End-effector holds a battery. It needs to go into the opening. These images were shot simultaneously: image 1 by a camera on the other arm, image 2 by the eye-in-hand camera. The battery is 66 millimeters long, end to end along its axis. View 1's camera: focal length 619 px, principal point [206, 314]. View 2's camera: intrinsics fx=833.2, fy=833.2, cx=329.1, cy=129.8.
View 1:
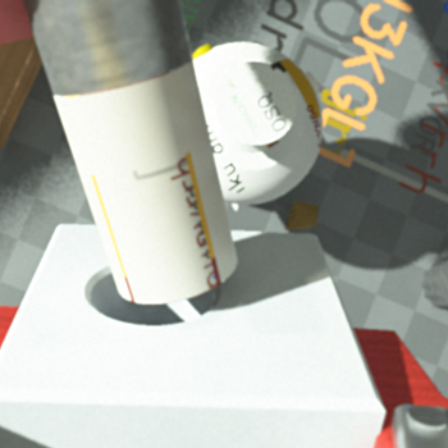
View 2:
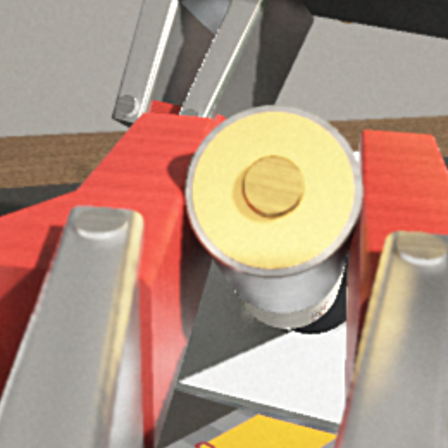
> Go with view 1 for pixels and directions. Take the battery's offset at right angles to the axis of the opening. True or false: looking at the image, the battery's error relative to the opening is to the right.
True

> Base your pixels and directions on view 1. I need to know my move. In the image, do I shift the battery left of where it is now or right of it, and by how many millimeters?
Left of it, 3.7 mm

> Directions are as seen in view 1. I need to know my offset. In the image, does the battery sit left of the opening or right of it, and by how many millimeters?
Right of it, 3.7 mm

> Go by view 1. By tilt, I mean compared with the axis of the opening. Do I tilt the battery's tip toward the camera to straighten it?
No.

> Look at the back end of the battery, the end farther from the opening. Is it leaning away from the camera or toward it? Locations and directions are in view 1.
Away

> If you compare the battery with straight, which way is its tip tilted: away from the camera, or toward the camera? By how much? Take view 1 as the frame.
Toward the camera, 3 degrees

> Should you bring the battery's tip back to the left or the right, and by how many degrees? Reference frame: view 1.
The left, 15°
